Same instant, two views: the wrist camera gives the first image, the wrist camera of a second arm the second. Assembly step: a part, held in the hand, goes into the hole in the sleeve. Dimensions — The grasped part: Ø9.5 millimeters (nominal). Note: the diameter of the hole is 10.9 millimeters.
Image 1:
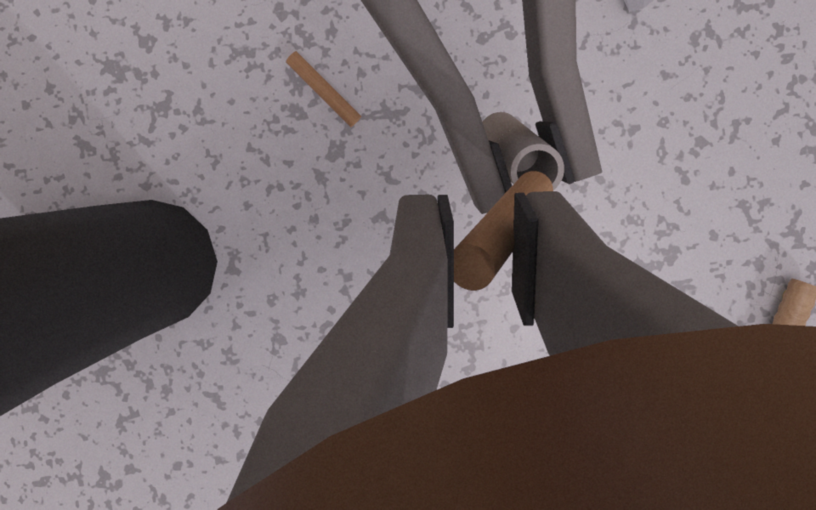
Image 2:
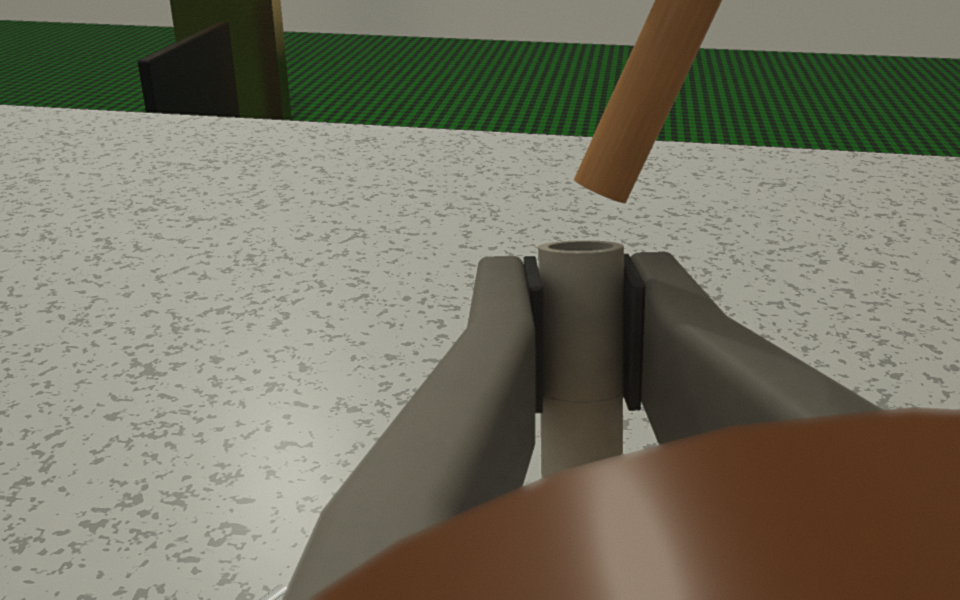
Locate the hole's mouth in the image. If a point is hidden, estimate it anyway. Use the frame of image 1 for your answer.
(537, 170)
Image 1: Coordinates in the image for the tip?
(534, 189)
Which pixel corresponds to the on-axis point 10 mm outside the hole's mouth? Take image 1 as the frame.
(546, 179)
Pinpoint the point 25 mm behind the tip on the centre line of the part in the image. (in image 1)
(509, 219)
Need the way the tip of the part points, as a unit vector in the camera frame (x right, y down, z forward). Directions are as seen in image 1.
[0.36, -0.34, 0.87]
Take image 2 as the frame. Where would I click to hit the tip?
(599, 191)
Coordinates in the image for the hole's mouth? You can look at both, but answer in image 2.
(580, 246)
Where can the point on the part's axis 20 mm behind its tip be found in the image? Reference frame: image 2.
(652, 77)
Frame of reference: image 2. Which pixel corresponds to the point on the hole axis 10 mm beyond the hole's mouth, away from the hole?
(580, 185)
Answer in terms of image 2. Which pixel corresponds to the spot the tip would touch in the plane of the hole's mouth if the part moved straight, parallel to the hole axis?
(599, 244)
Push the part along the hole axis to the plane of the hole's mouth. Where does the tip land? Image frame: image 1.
(527, 181)
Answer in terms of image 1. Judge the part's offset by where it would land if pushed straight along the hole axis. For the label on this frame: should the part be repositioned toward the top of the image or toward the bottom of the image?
Top
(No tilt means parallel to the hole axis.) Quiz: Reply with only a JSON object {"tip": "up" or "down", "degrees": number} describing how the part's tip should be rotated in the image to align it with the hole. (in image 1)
{"tip": "down", "degrees": 3}
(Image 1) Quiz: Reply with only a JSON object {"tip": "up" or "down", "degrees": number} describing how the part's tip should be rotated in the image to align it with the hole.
{"tip": "down", "degrees": 3}
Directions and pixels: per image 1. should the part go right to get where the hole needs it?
yes
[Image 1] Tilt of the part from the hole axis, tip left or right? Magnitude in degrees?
25° right
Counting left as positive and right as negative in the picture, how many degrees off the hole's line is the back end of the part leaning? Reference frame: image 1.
25°
